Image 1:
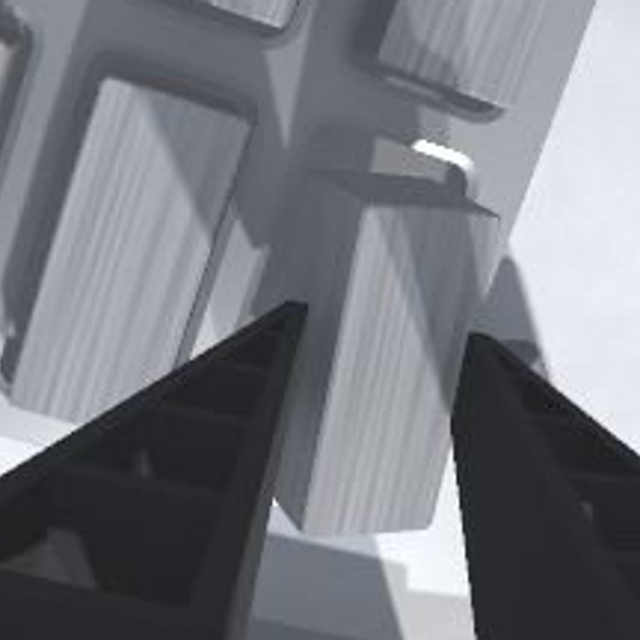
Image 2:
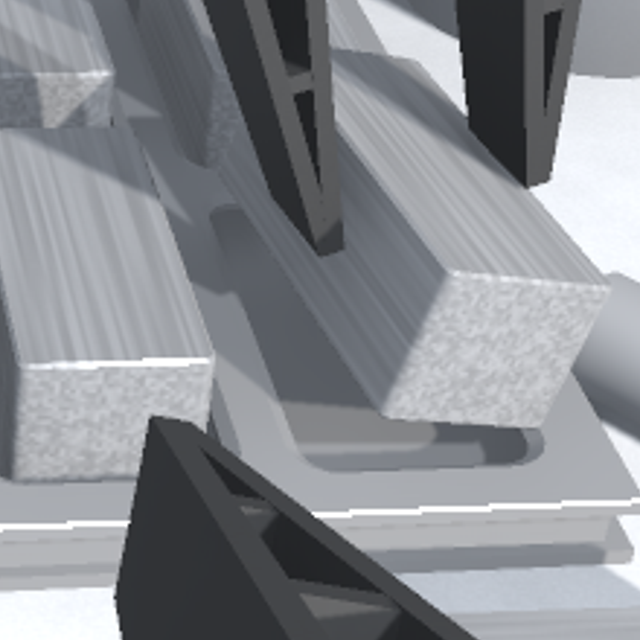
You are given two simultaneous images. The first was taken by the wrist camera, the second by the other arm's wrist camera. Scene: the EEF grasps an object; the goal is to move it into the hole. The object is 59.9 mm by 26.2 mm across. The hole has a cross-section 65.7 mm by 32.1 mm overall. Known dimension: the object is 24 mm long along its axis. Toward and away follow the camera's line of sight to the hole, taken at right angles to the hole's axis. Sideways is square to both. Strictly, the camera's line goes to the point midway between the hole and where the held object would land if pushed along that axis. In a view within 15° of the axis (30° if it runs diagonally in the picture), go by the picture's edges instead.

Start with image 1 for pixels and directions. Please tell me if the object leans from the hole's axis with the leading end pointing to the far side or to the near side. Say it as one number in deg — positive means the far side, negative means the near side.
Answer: -11
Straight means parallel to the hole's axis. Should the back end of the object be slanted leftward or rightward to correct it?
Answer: It should be slanted leftward.
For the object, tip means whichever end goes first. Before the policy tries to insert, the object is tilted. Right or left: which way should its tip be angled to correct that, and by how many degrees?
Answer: Right, 10 degrees
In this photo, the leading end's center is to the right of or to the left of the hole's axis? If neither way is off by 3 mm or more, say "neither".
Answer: neither
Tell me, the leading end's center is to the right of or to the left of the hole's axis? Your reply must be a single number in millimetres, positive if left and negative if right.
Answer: +1.6
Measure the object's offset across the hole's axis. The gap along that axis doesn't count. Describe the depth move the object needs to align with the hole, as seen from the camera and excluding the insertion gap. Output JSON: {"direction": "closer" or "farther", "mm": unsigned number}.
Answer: {"direction": "closer", "mm": 1.6}
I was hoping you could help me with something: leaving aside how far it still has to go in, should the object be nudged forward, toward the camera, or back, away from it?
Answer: forward
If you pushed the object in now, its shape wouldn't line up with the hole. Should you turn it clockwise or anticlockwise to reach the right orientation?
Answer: Turn it clockwise.
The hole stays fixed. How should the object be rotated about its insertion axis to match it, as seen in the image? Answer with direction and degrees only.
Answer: clockwise 10 degrees
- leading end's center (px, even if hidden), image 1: x=341, y=329
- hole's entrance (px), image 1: x=339, y=308
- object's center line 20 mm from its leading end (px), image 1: x=390, y=372
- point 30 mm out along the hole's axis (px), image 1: x=374, y=364
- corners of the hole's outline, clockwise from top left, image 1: x=318, y=116, x=476, y=170, x=360, y=480, x=206, y=442
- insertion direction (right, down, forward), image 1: [-0.24, -0.21, 0.95]
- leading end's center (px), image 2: x=368, y=293
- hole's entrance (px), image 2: x=358, y=316
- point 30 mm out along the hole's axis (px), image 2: x=388, y=140
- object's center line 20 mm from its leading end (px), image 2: x=422, y=178
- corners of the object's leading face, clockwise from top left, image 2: x=218, y=173, x=357, y=189, x=538, y=429, x=381, y=418
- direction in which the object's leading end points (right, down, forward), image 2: [-0.29, 0.84, 0.46]
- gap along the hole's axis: 5.6 mm
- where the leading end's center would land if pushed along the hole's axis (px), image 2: x=363, y=325
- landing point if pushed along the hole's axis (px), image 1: x=336, y=319
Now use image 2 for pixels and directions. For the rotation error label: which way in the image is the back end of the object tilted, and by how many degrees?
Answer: Right, 13°
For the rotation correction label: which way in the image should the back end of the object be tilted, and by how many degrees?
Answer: Left, 13°
